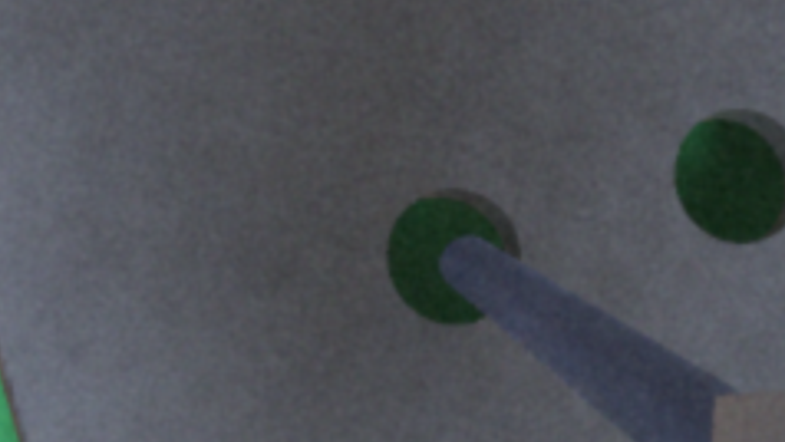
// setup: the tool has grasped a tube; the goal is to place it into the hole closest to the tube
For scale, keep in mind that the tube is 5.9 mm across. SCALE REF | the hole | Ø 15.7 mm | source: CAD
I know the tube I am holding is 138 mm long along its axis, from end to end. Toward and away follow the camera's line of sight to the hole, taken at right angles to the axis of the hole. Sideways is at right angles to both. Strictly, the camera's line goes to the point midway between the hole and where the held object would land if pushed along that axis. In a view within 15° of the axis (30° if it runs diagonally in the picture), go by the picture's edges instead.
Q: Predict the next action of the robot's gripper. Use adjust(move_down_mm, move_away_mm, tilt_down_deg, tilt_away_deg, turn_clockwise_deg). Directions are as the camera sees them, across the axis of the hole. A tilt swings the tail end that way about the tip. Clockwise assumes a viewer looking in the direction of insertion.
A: adjust(-1.4, 2.6, -8, 19, 0)
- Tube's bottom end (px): [468, 263]
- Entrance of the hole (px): [454, 257]
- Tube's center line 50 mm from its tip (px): [547, 320]
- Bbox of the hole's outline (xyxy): [387, 189, 521, 325]
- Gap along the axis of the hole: 8.8 mm
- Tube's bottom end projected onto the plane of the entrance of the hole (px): [440, 278]
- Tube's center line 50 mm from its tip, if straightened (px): [681, 147]
